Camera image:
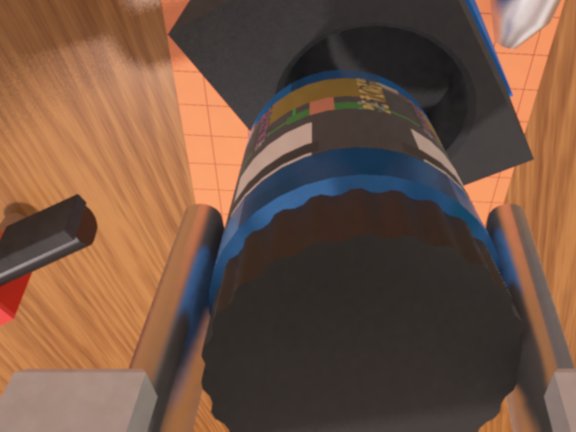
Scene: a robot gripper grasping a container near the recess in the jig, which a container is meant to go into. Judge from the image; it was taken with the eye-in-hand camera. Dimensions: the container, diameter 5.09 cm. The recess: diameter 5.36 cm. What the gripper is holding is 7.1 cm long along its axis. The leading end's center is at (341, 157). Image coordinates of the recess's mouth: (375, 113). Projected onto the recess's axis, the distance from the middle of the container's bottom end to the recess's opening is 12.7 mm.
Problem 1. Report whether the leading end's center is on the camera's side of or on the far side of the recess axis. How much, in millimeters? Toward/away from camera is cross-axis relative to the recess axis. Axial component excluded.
5 mm to the far side
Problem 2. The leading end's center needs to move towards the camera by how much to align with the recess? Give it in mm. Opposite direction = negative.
5
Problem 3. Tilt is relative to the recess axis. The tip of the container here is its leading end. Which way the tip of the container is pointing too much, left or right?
It points too much to the left.
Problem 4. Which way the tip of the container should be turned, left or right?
It should be turned to the right.
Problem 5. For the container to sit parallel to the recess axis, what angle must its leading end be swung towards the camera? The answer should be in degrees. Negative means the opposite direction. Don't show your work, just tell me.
14.2
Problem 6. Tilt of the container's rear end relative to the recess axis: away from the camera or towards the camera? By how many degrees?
14.2° towards
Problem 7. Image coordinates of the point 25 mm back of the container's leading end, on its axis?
(347, 206)
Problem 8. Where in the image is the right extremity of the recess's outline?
(468, 115)
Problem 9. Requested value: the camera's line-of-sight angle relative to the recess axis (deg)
36.1
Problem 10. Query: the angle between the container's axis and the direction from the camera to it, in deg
26.7
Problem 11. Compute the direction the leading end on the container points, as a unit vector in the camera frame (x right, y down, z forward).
[-0.09, -0.37, 0.92]
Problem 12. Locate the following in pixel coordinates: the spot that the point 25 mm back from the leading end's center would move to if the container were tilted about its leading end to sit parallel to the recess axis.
(338, 227)
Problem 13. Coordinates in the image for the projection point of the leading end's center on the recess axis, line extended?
(375, 141)
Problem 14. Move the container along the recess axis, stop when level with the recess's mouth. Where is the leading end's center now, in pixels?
(343, 128)
